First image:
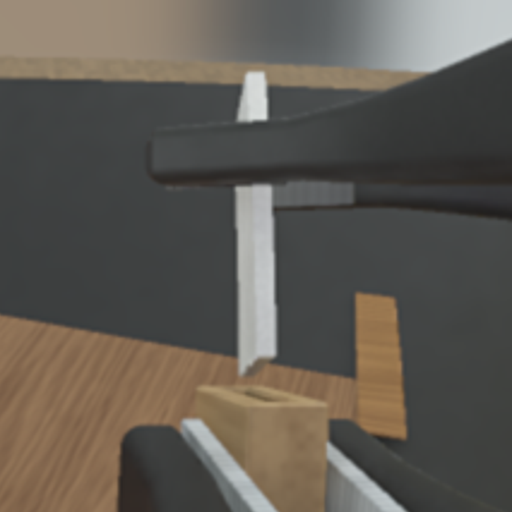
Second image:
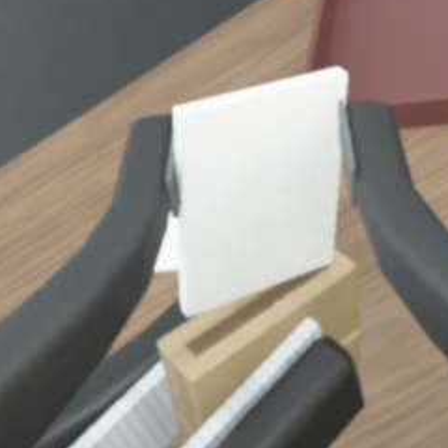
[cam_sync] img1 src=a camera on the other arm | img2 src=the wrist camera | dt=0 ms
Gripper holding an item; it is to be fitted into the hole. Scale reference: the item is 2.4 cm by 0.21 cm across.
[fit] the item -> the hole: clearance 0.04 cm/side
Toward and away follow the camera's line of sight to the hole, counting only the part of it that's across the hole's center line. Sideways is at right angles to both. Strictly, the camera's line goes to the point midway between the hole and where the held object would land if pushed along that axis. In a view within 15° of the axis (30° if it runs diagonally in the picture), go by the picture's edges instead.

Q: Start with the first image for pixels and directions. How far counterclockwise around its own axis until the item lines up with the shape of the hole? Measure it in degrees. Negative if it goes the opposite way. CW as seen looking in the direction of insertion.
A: 8
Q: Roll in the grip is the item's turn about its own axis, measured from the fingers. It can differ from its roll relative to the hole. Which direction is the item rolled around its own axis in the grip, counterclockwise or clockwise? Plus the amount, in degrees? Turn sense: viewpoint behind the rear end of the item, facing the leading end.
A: Counterclockwise, 30°
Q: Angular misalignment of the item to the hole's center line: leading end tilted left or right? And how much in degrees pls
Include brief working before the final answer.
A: Leading end at (255, 368)
30 mm back along its center line: (248, 121)
If it were straight, that would be at (253, 113)
The difference has a component of 4.6 px left
At about 8.16 px/mm, that's 4.6 / 8.16 = 0.6 mm
Its rear end leans asin(0.6 / 30) = 1° that way, so its leading end points right
Final answer: Right, 1°
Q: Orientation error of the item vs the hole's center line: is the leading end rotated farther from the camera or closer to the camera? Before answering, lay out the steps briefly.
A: If it were straight, the item would be seen about 88° from end-on
It's seen about 95° from end-on
Its rear end leans 95 - 88 = 7° farther from the camera, so its leading end points closer to the camera
Final answer: Closer
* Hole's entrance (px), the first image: (255, 393)
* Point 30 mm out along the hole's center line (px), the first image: (254, 137)
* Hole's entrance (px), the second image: (260, 300)
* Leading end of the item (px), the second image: (259, 285)
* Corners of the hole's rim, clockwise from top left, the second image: (184, 341), (317, 253), (330, 263), (196, 354)
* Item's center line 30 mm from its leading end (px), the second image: (264, 102)
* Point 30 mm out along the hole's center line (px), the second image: (237, 133)
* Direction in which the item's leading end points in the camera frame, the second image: [-0.01, 0.89, 0.45]
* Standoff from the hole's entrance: 3.0 mm
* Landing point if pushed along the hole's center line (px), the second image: (261, 299)
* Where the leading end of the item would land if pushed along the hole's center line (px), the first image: (255, 393)
